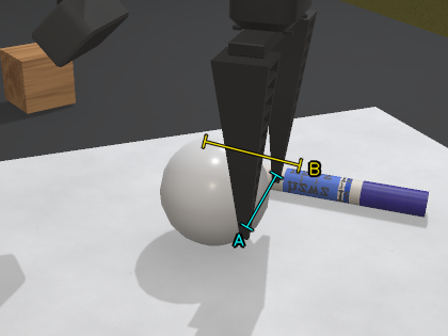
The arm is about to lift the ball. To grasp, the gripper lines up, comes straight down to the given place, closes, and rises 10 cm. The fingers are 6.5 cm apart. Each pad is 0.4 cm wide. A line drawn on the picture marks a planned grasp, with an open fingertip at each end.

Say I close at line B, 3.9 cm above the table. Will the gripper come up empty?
Yes
